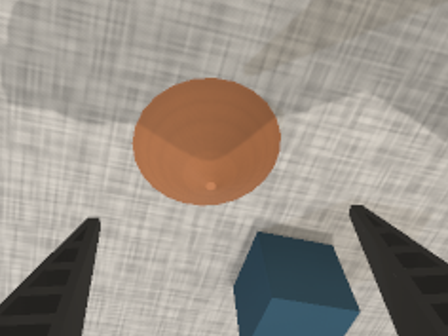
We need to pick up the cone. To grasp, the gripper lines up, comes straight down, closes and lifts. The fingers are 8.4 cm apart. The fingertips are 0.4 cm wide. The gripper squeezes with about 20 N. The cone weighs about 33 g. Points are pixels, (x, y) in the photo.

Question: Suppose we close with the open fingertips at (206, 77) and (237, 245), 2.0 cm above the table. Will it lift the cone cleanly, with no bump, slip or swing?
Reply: No
